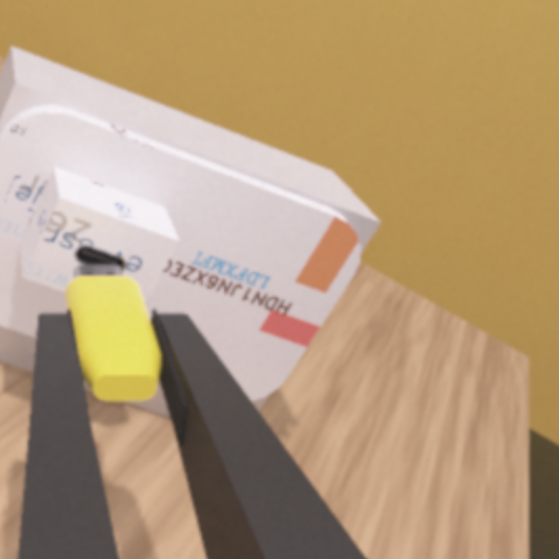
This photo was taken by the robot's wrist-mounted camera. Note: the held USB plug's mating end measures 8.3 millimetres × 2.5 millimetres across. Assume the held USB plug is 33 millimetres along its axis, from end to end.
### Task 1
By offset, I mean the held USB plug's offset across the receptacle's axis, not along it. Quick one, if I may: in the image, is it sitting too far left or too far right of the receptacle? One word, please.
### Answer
left
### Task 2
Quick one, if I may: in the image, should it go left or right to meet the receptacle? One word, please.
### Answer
right
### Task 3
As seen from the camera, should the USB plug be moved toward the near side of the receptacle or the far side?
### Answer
near
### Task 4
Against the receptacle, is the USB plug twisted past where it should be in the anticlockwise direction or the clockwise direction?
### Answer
anticlockwise
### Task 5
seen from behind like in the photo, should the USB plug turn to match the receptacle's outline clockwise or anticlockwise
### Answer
clockwise
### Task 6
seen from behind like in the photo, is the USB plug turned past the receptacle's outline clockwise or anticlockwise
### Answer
anticlockwise
